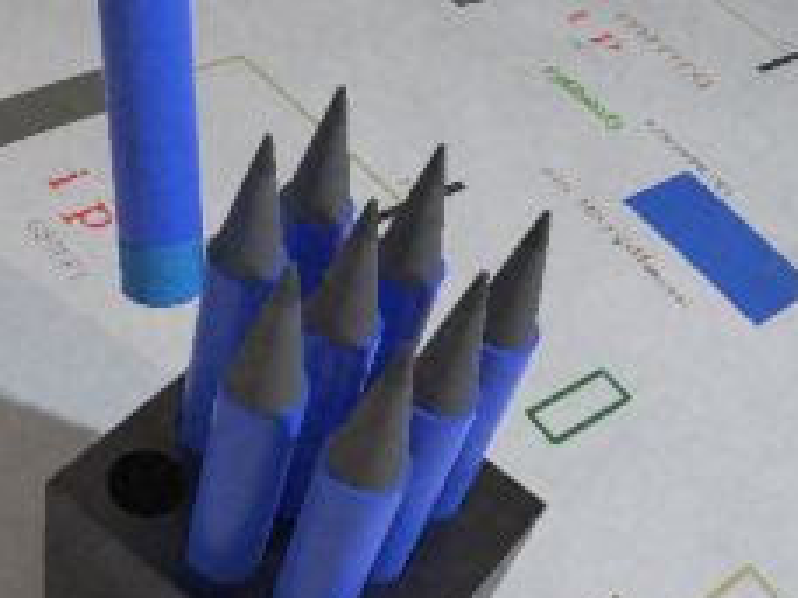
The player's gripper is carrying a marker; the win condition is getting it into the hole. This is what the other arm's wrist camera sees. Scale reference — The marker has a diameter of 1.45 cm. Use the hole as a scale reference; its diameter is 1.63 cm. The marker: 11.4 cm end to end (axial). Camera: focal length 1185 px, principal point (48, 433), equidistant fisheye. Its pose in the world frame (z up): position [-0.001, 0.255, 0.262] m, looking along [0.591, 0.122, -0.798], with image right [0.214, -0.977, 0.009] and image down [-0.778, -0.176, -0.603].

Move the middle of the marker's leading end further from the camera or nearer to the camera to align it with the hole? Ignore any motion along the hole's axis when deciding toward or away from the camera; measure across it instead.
nearer
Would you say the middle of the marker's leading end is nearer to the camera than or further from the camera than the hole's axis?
further
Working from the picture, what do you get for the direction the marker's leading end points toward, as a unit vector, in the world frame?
[-0.31, -0.18, -0.93]
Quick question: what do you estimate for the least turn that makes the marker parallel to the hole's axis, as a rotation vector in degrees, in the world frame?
[10, -18, 0]
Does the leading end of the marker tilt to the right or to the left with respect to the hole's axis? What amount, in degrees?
right, 9.1°
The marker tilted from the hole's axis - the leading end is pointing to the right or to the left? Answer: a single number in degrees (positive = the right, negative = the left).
9.1
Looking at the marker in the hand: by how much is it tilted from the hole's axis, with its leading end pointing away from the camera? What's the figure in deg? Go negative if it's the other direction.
-18.9
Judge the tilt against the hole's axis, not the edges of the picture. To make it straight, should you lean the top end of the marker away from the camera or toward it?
toward
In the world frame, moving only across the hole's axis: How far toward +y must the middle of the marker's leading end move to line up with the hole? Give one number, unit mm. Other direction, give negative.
-2
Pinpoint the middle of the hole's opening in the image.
(147, 482)
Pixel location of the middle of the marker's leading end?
(163, 291)
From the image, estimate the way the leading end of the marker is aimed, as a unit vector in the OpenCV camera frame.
[0.10, 0.84, 0.54]
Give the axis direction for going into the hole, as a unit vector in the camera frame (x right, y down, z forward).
[-0.01, 0.60, 0.80]
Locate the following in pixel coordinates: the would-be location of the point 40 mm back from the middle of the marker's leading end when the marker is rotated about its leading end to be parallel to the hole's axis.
(184, 104)
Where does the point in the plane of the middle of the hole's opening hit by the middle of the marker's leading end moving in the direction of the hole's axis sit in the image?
(144, 447)
